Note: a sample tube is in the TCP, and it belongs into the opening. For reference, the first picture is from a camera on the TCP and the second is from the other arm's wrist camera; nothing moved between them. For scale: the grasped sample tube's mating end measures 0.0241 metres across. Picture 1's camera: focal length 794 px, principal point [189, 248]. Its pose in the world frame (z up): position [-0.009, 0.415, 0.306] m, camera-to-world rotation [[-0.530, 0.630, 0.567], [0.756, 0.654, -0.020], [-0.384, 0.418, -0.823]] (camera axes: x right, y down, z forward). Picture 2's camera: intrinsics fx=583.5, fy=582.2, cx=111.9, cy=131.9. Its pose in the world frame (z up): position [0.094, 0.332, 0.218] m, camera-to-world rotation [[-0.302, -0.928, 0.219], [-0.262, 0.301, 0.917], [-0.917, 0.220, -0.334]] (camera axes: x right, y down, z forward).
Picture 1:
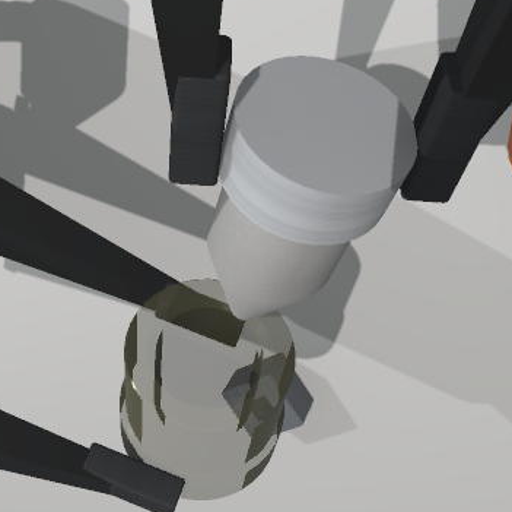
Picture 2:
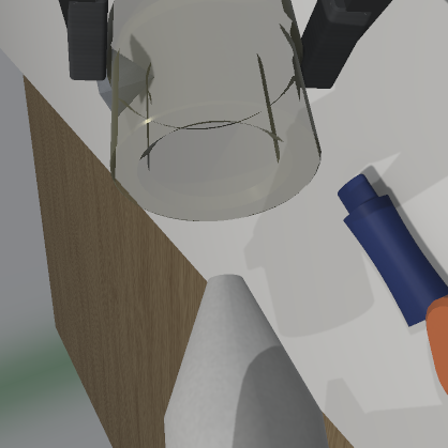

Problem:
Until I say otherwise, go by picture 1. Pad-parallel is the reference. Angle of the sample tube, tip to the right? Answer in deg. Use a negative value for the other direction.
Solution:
-7
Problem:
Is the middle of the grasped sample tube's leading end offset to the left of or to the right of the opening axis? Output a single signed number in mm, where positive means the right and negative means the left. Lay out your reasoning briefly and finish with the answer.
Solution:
Tip at [244, 307], opening at [210, 349]
Gap along the axis ≈ 19.4 mm
Pushed straight in, it lands at [234, 352]
Its miss has a component of 24.9 px to the right
Scale that way ≈ 4.42 px/mm
Offset = 24.9 / 4.42 = 5.6 mm
So: 5.6
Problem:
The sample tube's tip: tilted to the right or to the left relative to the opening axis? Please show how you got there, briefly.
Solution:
Tip at [244, 307]
50 mm back along its center line: [317, 142]
If it were straight, that would be at [278, 138]
The difference has a component of 38.8 px to the right
At about 6.42 px/mm, that's 38.8 / 6.42 = 6.0 mm
Its rear end leans asin(6.0 / 50) = 7° that way, so its tip points to the left
So: Left
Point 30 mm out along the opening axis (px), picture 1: [221, 275]
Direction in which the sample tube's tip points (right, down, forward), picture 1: [-0.17, 0.58, 0.80]
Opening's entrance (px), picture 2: [213, 170]
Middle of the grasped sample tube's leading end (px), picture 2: [225, 279]
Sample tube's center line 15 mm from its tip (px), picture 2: [236, 370]
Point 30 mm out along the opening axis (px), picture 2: [230, 328]
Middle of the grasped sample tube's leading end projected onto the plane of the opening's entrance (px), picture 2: [215, 186]
